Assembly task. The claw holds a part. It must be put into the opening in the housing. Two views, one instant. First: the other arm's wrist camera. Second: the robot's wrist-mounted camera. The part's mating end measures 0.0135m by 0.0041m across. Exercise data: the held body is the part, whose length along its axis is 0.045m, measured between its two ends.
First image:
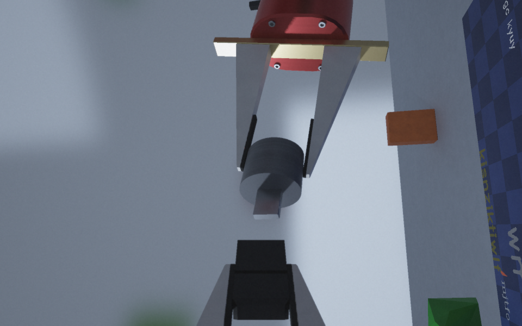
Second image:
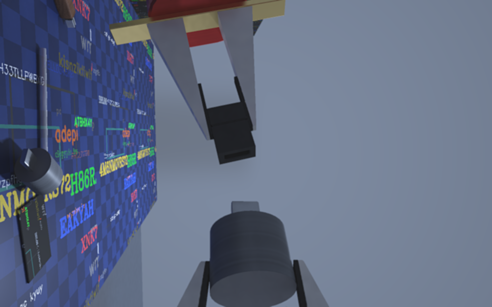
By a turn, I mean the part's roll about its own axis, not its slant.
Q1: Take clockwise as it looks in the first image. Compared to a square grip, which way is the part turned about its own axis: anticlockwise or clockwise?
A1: Anticlockwise
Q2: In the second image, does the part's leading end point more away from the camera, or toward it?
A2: Away
